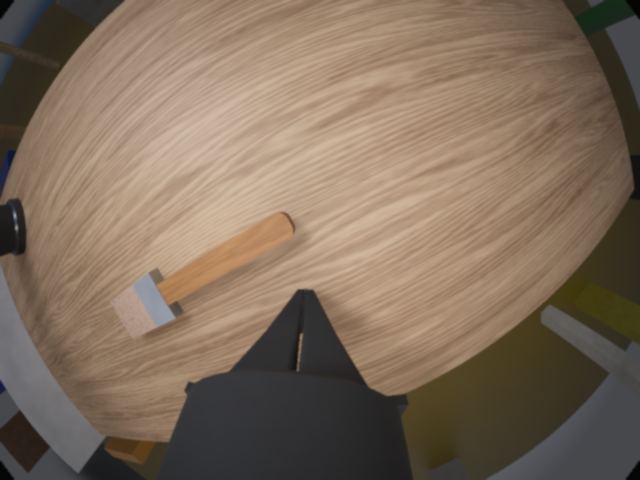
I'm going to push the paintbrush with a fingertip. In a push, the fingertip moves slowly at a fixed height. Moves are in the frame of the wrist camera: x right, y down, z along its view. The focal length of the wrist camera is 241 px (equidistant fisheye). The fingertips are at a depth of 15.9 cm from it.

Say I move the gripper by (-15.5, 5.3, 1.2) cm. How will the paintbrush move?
It slides along with almost no turn.
